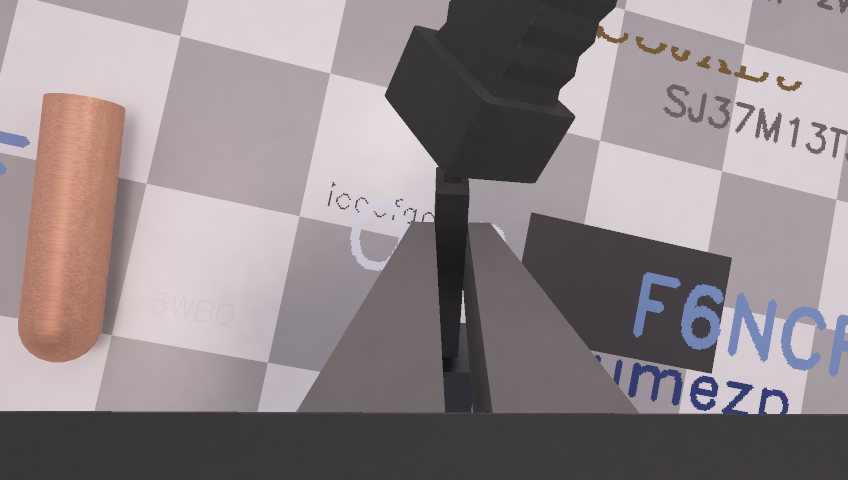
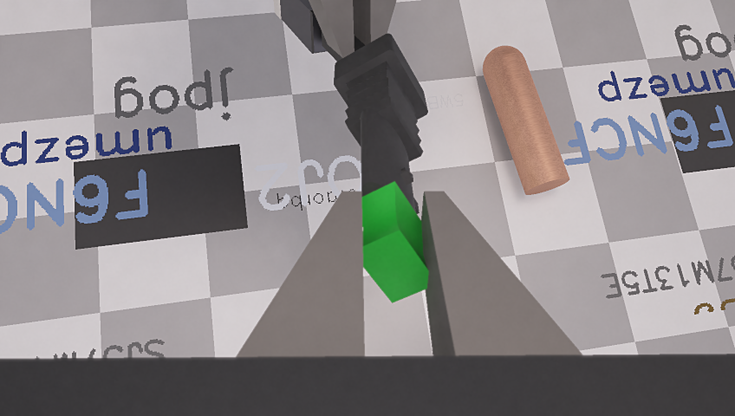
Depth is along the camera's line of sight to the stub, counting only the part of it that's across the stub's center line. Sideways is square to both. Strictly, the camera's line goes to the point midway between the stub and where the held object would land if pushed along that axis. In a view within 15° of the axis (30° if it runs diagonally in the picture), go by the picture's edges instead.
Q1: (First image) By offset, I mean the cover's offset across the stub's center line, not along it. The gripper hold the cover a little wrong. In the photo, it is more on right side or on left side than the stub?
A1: Right side
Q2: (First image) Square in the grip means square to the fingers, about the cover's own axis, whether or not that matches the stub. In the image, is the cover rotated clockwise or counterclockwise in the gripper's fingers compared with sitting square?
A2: counterclockwise
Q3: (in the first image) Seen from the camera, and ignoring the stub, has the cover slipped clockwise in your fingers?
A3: No
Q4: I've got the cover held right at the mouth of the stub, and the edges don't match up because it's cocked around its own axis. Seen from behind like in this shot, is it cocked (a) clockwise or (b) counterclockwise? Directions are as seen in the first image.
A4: b
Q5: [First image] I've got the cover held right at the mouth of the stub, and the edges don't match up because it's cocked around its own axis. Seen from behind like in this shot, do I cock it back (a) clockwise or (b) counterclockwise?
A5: a
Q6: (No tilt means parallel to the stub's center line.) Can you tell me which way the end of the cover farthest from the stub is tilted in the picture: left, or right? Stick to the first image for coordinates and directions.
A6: Right
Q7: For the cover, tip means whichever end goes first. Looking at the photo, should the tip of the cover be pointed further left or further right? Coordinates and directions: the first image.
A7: It should be pointed further right.
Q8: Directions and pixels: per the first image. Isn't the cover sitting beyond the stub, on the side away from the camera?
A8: No
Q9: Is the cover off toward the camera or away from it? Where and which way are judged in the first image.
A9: toward
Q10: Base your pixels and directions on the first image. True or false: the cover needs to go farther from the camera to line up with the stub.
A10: True
